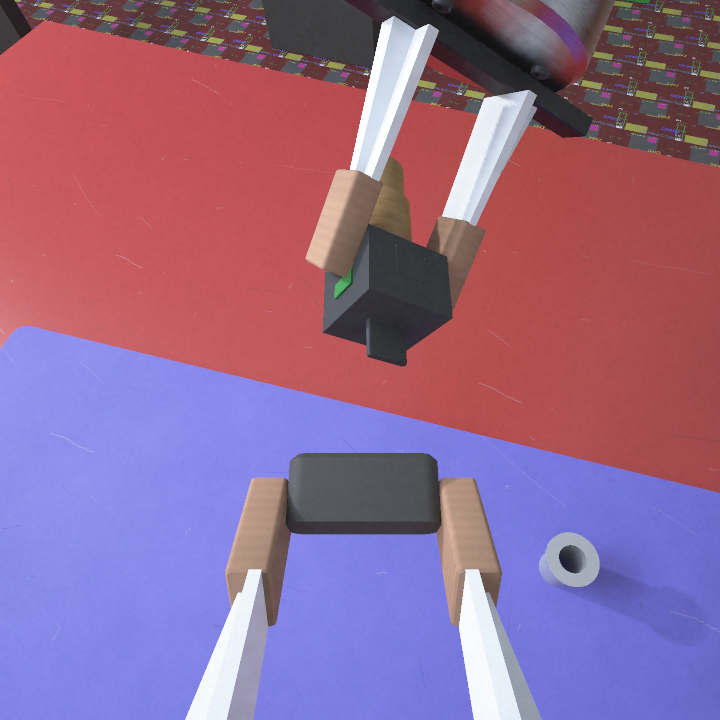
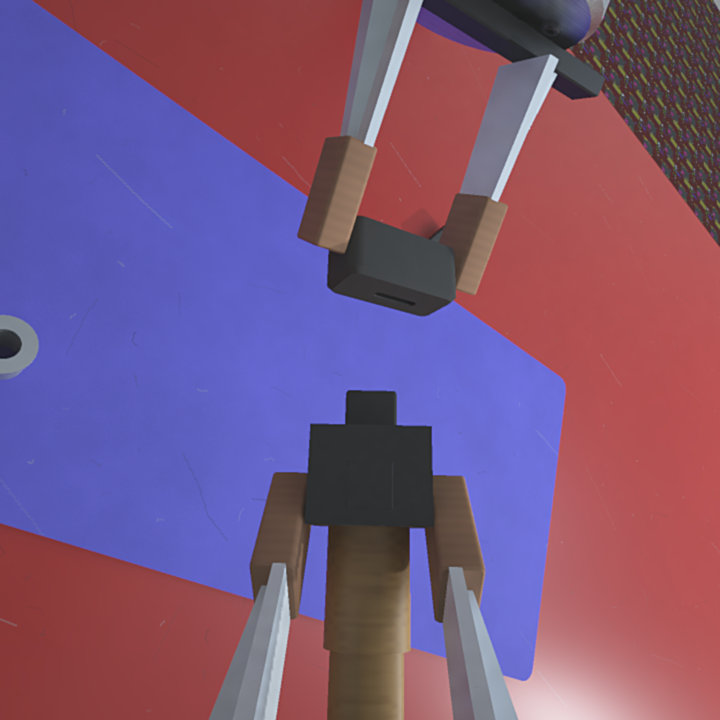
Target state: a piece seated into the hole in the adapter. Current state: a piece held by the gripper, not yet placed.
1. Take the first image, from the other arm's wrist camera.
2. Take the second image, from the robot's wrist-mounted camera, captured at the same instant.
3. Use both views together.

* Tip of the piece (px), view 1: [386, 360]
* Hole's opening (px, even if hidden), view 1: [357, 462]
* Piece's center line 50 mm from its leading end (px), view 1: [383, 220]
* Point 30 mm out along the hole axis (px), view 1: [357, 356]
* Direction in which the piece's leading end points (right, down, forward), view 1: [0.00, 0.88, -0.47]
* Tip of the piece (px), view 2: [371, 391]
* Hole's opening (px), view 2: [395, 299]
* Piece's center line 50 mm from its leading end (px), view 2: [367, 609]
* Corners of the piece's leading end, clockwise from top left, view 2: [347, 389], [395, 390], [394, 392], [347, 391]
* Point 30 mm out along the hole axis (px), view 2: [394, 404]
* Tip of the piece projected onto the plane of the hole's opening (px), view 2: [373, 290]
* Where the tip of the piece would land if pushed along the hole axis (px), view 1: [389, 461]
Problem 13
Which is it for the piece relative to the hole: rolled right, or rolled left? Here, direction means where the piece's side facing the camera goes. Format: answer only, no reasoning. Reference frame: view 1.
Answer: Right
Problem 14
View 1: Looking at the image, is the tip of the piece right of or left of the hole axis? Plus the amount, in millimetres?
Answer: Right, 8 mm
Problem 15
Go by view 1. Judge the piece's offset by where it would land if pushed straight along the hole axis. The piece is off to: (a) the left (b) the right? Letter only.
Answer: b
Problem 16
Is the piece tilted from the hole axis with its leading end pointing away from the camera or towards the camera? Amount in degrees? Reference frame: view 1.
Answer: 0.0°
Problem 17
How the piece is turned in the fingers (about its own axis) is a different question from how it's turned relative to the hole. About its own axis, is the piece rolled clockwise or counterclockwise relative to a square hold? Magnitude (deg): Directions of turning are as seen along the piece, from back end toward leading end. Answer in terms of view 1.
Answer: 0.0°
